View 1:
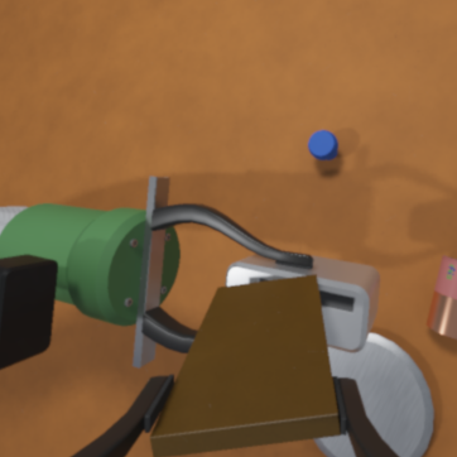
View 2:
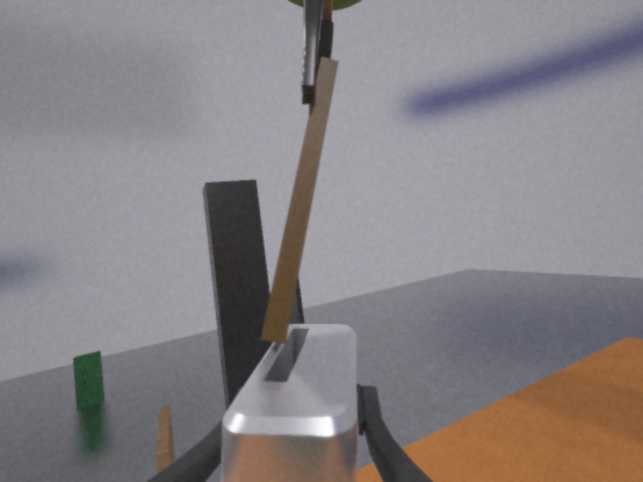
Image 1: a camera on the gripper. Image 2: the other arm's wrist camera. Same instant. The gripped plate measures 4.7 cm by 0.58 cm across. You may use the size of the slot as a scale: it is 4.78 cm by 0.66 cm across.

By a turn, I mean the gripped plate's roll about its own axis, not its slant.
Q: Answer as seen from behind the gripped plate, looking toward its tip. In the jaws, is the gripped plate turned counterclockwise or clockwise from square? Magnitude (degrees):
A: 8° counterclockwise
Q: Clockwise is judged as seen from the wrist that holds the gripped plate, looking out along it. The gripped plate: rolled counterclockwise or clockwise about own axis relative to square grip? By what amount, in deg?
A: 8° counterclockwise
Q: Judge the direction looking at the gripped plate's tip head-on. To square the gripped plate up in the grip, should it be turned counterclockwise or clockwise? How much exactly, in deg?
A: 8° counterclockwise
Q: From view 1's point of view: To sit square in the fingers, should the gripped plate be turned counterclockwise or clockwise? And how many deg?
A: 8° clockwise
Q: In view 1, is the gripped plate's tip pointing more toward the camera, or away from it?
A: away
